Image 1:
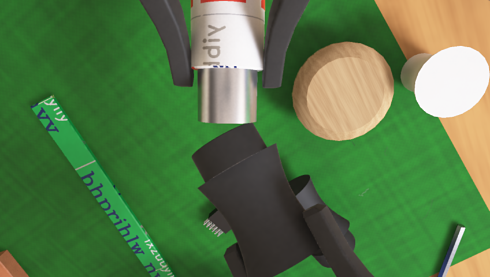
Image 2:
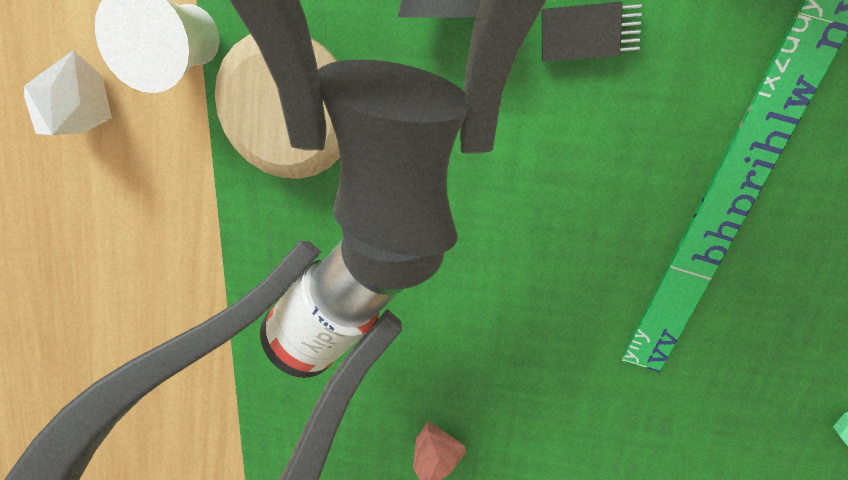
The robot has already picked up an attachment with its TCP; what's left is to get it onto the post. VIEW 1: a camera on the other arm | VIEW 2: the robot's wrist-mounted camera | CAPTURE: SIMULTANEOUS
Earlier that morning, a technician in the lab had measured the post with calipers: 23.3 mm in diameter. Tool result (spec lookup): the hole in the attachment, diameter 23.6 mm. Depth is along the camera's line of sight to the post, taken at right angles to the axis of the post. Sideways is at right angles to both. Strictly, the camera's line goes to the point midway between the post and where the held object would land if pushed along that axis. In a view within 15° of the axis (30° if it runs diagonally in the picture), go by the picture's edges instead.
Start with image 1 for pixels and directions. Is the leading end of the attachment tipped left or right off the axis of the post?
left

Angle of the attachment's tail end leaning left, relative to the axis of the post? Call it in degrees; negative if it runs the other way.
-29

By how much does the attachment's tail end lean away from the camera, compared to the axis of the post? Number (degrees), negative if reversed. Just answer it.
-18

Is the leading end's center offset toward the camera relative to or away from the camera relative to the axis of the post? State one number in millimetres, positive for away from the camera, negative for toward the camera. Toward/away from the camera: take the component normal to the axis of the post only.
-0.4

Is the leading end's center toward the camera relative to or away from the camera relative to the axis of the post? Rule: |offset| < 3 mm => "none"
none

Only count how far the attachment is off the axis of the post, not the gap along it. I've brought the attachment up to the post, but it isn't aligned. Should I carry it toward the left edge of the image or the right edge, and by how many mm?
The right edge, 1.8 mm

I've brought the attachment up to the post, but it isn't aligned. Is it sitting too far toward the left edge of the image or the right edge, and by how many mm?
The left edge, 1.8 mm
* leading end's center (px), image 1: [222, 140]
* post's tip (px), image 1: [227, 120]
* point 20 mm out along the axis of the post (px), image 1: [226, 169]
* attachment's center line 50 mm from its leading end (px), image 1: [286, 253]
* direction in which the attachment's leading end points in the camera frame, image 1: [-0.49, -0.86, 0.12]
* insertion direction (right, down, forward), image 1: [0.02, -0.99, -0.15]
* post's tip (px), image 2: [376, 260]
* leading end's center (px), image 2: [394, 250]
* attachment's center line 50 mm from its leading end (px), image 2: [390, 98]
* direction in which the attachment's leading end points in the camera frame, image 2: [-0.02, 0.68, 0.74]
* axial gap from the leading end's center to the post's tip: 7.8 mm
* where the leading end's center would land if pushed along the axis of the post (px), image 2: [380, 265]
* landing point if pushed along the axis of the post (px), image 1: [222, 120]

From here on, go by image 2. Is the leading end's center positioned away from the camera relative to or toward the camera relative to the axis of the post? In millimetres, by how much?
toward, 0.3 mm
